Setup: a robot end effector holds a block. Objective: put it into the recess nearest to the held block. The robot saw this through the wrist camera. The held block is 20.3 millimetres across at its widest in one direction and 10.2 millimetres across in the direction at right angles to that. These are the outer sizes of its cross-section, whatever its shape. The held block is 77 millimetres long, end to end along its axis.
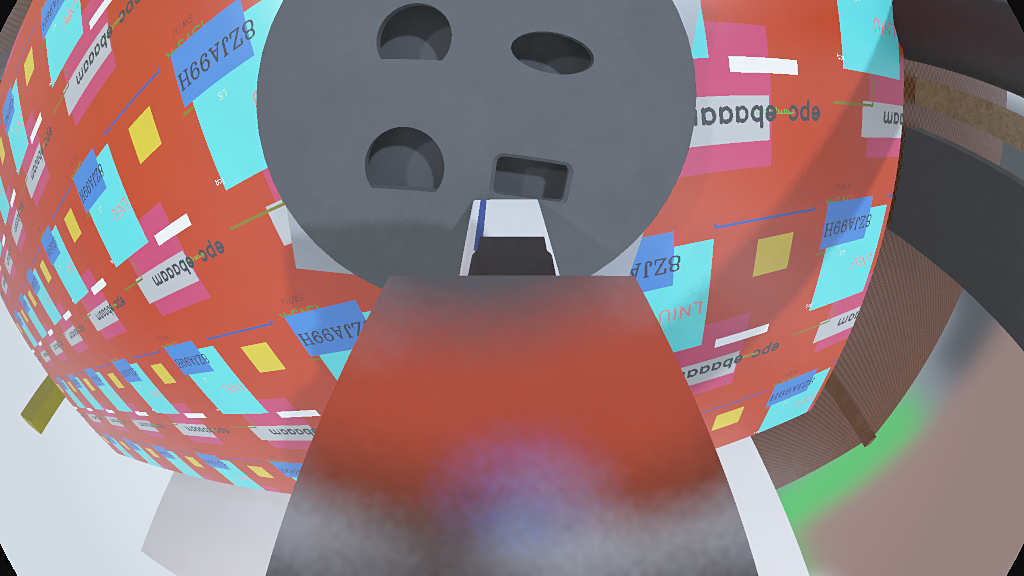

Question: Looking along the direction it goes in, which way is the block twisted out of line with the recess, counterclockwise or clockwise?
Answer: It's twisted 8° counterclockwise out of line.
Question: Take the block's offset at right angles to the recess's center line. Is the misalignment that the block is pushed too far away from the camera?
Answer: Yes
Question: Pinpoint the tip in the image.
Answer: x=505, y=214
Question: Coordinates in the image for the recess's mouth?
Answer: x=531, y=180
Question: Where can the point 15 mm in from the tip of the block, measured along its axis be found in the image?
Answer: x=506, y=234
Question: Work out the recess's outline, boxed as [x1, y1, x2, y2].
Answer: [492, 156, 570, 203]
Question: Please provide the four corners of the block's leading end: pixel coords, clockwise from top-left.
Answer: x=472, y=199, x=538, y=198, x=537, y=228, x=474, y=229
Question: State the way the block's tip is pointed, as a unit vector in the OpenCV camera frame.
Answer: [-0.03, -0.55, 0.83]
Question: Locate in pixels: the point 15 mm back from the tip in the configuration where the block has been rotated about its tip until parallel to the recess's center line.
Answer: x=506, y=234
